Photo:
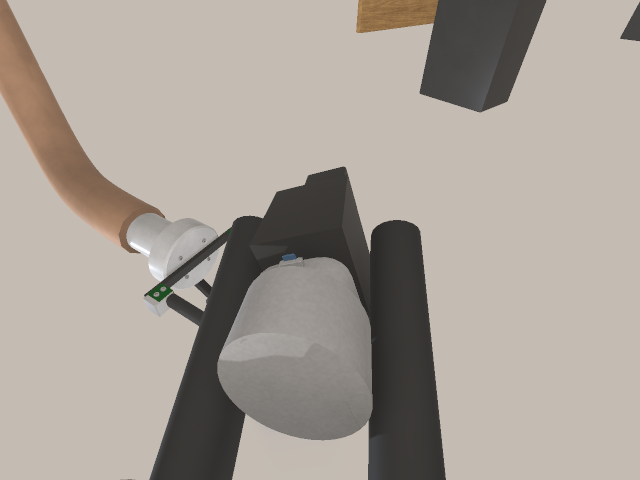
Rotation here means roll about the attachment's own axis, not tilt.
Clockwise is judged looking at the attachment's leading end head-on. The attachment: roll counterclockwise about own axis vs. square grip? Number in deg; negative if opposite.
-15
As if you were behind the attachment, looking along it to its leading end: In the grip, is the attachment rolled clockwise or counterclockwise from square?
counterclockwise
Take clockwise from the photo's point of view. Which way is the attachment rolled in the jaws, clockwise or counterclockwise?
counterclockwise
